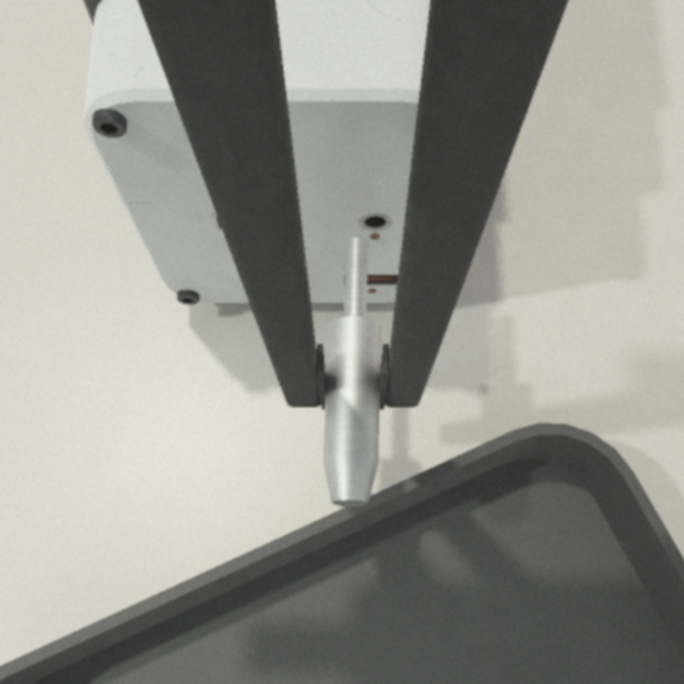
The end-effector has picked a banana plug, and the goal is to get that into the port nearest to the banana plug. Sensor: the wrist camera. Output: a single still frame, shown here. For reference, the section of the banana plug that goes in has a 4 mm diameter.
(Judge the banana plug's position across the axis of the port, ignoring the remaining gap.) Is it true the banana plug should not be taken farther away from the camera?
No
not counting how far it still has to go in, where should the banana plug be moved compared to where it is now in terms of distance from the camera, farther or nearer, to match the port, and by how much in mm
farther, 5 mm
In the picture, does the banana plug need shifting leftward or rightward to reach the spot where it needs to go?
It needs shifting rightward.
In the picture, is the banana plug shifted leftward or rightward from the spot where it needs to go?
It's shifted leftward.
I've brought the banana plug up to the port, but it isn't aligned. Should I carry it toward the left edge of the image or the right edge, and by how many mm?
The right edge, 4 mm
